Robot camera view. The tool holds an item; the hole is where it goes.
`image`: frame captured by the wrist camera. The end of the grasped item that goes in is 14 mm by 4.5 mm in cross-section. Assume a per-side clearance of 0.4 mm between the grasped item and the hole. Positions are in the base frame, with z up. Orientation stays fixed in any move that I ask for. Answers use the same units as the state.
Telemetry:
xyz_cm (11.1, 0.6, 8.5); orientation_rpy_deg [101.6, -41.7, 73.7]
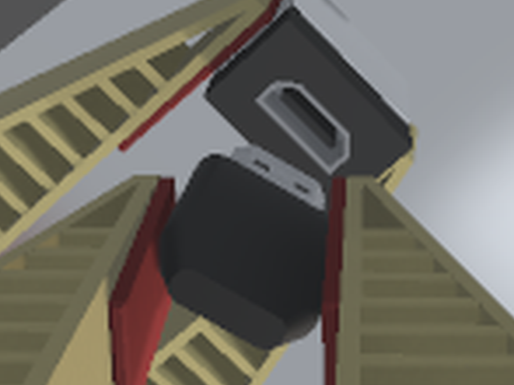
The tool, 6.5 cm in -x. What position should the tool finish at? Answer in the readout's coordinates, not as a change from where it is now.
(4.6, 0.6, 8.5)
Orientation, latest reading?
[101.6, -41.7, 73.7]
